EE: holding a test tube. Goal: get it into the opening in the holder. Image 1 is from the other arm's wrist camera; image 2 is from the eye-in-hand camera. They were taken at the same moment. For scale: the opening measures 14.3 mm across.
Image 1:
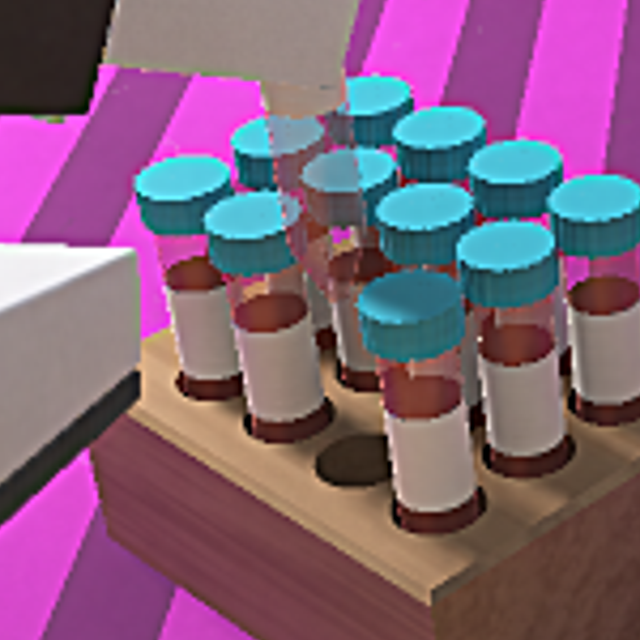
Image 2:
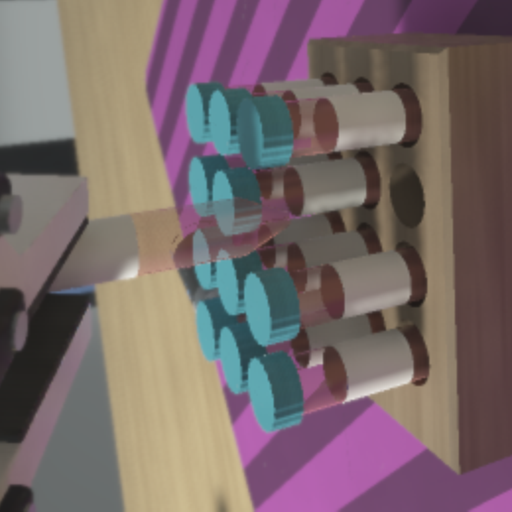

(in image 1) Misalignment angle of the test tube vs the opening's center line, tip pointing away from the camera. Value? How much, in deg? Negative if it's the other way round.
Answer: 0

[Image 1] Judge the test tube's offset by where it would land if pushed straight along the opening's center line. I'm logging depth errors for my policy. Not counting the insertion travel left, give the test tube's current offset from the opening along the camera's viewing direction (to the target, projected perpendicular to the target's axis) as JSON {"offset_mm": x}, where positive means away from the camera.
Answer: {"offset_mm": 1}
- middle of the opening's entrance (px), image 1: [362, 460]
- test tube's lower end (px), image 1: [337, 297]
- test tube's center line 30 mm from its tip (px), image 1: [307, 112]
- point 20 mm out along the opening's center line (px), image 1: [344, 349]
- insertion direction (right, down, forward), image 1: [0.02, 0.84, 0.54]
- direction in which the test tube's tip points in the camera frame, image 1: [0.02, 0.84, 0.54]
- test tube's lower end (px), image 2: [287, 218]
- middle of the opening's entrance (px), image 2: [406, 195]
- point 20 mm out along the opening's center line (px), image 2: [325, 209]
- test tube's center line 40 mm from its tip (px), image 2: [88, 252]
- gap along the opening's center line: 28 mm
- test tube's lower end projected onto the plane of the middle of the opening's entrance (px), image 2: [404, 198]
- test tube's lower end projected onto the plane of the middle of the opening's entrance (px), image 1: [363, 455]
